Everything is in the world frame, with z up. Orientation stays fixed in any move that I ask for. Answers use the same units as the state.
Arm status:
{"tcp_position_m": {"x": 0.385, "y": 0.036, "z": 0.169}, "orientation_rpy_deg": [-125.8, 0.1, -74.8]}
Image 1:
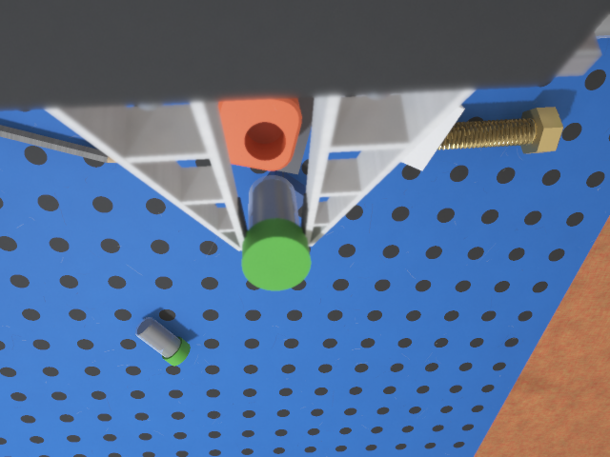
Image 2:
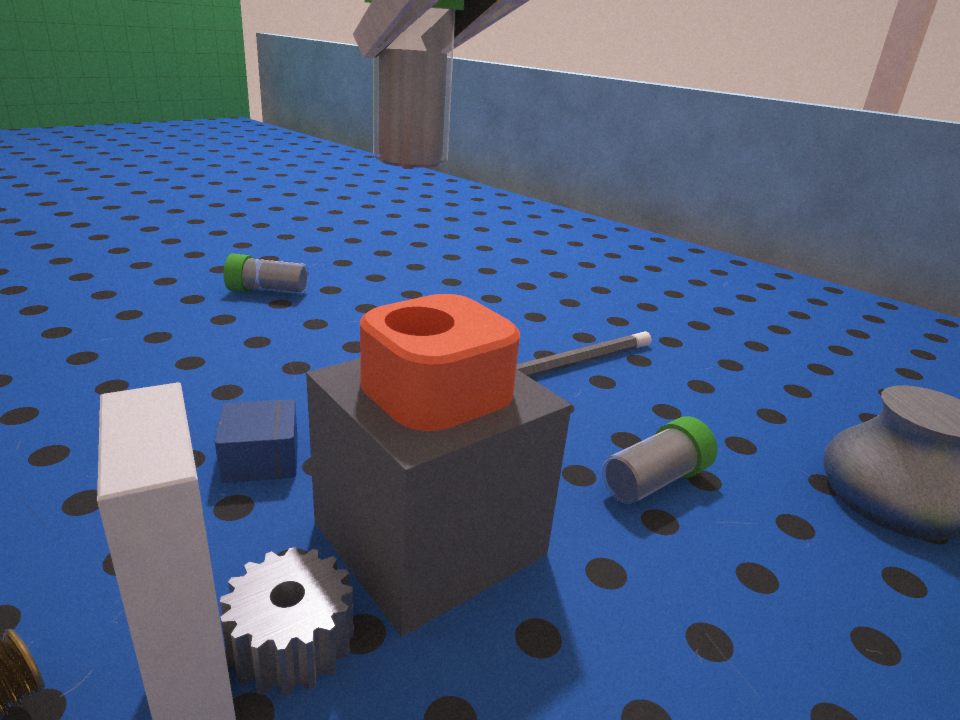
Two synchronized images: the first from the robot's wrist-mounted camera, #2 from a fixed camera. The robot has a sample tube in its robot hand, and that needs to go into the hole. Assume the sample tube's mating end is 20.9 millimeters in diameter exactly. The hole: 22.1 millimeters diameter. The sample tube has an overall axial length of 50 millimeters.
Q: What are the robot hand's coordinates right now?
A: {"x": 0.385, "y": 0.036, "z": 0.169}
